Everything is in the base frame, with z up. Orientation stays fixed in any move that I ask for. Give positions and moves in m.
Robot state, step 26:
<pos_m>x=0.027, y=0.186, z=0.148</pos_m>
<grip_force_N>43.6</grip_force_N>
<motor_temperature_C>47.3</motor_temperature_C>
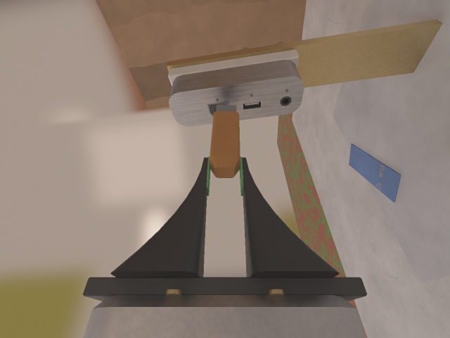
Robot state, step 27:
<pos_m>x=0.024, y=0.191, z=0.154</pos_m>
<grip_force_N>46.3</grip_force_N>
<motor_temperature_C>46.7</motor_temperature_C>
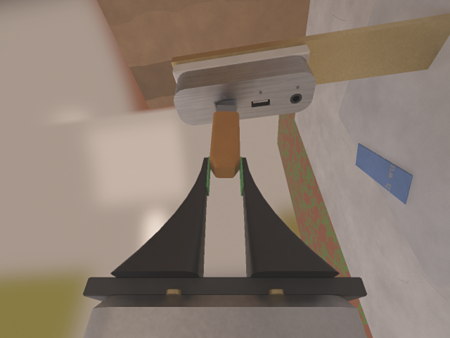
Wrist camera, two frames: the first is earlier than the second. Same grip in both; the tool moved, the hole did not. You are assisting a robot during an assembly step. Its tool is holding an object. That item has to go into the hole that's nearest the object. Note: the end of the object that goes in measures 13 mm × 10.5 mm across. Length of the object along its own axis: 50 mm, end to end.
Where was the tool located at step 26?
x=0.027, y=0.186, z=0.148

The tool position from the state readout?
x=0.024, y=0.191, z=0.154
